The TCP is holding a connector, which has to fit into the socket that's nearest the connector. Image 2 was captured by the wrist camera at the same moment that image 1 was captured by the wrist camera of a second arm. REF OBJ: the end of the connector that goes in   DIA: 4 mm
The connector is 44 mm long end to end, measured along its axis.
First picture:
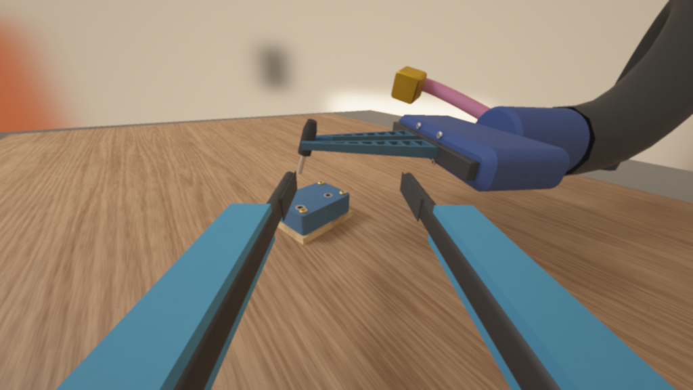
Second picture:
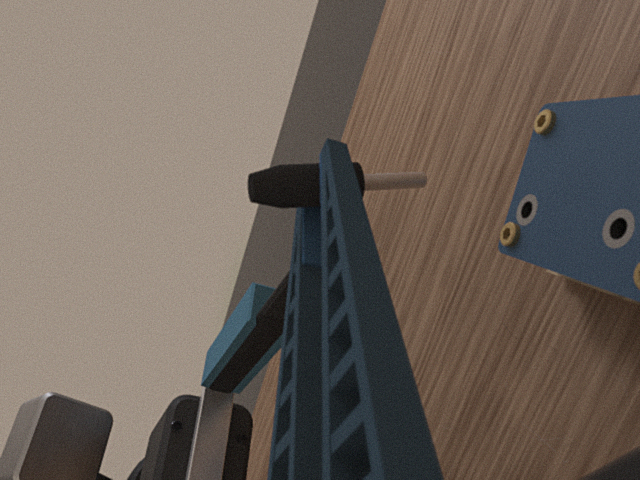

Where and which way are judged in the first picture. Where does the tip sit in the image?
(299, 173)
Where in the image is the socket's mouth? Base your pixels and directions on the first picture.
(300, 207)
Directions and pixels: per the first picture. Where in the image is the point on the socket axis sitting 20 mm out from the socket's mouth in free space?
(299, 185)
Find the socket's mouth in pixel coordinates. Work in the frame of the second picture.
(526, 209)
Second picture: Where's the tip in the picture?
(424, 179)
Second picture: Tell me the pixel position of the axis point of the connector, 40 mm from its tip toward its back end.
(266, 187)
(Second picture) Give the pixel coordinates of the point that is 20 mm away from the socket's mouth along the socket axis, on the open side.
(460, 190)
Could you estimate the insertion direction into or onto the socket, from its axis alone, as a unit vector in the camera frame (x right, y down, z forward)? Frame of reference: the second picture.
[0.93, 0.23, 0.27]
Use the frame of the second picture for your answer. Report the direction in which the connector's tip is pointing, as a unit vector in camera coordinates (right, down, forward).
[0.95, -0.08, 0.31]
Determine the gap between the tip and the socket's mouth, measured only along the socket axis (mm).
30.6 mm
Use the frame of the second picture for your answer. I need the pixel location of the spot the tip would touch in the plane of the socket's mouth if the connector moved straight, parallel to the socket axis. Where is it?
(528, 209)
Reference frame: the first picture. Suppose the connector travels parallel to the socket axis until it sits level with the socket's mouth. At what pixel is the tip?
(300, 207)
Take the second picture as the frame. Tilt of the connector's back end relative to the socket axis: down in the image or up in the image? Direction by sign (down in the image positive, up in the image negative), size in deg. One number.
+17
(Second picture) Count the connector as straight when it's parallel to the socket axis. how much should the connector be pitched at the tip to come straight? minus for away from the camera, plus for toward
+6°
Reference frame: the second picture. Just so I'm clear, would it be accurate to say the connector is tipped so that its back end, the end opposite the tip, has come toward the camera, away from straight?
Yes
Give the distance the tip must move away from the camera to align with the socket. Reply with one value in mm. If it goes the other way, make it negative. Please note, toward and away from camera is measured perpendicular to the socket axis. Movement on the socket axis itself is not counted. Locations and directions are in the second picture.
+0.7
